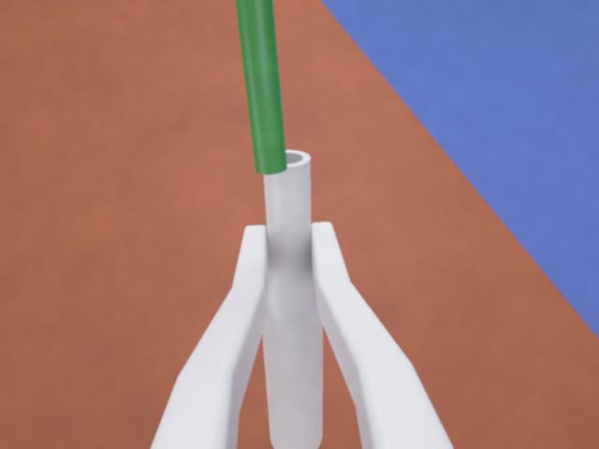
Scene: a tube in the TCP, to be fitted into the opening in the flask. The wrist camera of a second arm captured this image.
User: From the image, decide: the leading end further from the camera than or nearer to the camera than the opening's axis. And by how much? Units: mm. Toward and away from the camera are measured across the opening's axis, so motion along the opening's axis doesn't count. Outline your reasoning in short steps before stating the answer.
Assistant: Leading end at (271, 169), opening at (286, 158)
Gap along the axis ≈ 1.8 mm
Pushed straight in, it lands at (271, 175)
Its miss has a component of 16.5 px nearer to the camera
Scale that way ≈ 1.29 px/mm
Offset = 16.5 / 1.29 = 12.8 mm
=> nearer, 12.8 mm

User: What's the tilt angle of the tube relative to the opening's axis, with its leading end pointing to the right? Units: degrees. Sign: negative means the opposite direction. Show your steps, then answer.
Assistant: Leading end at (271, 169)
30 mm back along its center line: (259, 49)
If it were straight, that would be at (265, 50)
The difference has a component of 6.1 px to the left
At about 4.22 px/mm, that's 6.1 / 4.22 = 1.4 mm
Its tail end leans asin(1.4 / 30) = 3° that way, so its leading end points to the right
=> +3

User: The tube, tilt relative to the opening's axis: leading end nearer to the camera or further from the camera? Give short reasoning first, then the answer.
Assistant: If it were straight, the tube would be seen about 69° from end-on
It's seen about 71° from end-on
Its tail end leans 71 - 69 = 2° further from the camera, so its leading end points nearer to the camera
=> nearer

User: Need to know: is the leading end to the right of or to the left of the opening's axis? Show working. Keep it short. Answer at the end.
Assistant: Leading end at (271, 169), opening at (286, 158)
Gap along the axis ≈ 1.8 mm
Pushed straight in, it lands at (271, 175)
Its miss has a component of 15.5 px to the left
Scale that way ≈ 3.54 px/mm
Offset = 15.5 / 3.54 = 4.4 mm
=> left
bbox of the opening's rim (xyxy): [269, 152, 303, 164]
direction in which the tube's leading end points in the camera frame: [0.07, 0.89, 0.44]
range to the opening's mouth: 13.4 cm
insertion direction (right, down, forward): [0.02, 0.88, 0.48]
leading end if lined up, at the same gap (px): (286, 152)
